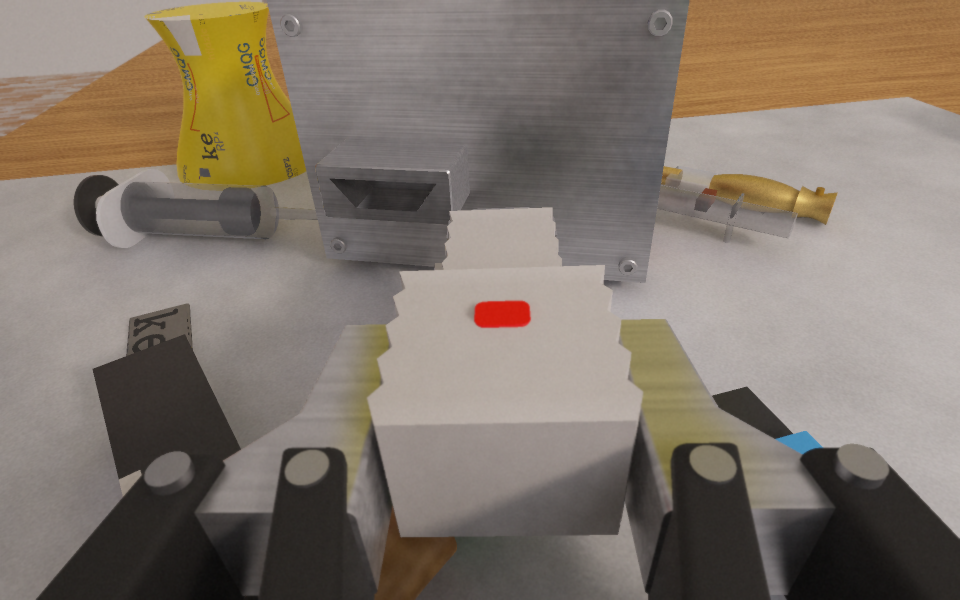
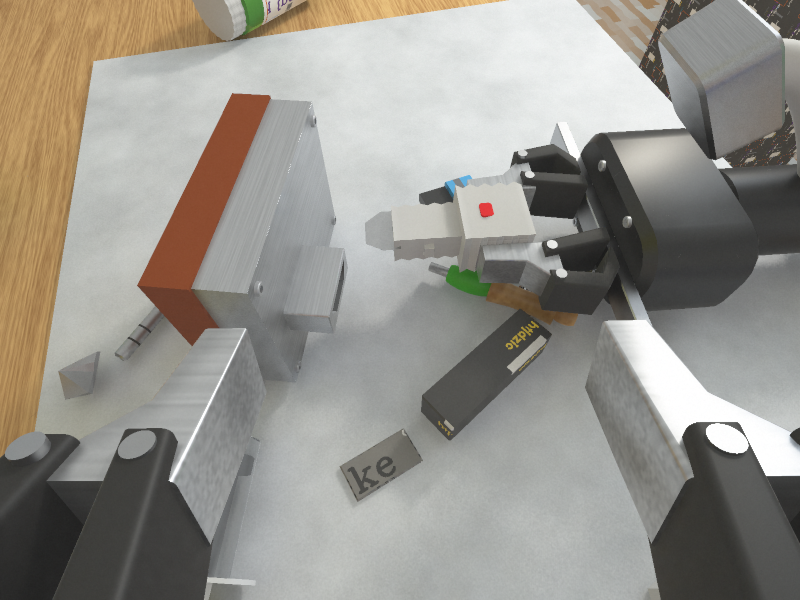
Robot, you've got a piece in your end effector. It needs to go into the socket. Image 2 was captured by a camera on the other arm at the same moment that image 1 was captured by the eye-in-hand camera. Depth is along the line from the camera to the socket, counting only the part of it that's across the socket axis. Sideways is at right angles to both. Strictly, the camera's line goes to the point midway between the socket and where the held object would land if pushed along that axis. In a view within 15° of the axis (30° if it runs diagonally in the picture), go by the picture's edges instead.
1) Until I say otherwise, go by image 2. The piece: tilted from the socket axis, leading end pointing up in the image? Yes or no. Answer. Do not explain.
No
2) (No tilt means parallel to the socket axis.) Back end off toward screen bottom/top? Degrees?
Toward screen top, 8°
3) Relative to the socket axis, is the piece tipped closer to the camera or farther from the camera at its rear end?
Farther
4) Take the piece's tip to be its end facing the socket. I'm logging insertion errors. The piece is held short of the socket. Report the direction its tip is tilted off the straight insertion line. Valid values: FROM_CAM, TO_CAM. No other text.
TO_CAM
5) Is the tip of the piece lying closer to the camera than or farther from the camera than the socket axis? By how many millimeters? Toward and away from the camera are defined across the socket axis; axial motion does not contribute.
Farther, 18.1 mm
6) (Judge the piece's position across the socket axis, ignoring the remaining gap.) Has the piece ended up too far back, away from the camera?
Yes
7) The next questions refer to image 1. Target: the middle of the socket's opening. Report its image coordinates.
[384, 195]
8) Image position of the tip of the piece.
[501, 213]
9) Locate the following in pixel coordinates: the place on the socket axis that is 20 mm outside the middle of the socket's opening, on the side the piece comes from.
[353, 233]
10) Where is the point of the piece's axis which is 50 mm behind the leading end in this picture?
[504, 359]
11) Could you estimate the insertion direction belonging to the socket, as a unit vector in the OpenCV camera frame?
[0.20, -0.57, 0.79]
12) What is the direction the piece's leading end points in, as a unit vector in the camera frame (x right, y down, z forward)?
[0.02, -0.59, 0.81]
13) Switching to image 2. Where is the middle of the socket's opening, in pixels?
[339, 290]
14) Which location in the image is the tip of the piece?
[365, 235]
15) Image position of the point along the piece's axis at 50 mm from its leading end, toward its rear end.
[473, 228]
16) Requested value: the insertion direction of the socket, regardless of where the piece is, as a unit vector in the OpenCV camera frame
[-0.99, -0.08, 0.06]
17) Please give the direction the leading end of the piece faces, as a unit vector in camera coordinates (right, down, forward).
[-1.00, 0.07, -0.04]
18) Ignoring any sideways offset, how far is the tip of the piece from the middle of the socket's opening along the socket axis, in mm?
6.7 mm
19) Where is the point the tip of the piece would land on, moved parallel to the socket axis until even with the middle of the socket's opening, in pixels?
[351, 234]
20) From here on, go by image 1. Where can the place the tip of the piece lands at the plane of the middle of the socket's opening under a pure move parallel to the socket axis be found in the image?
[506, 200]
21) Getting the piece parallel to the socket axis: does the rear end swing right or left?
Left
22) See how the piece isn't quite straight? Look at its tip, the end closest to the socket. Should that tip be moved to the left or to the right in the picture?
Right
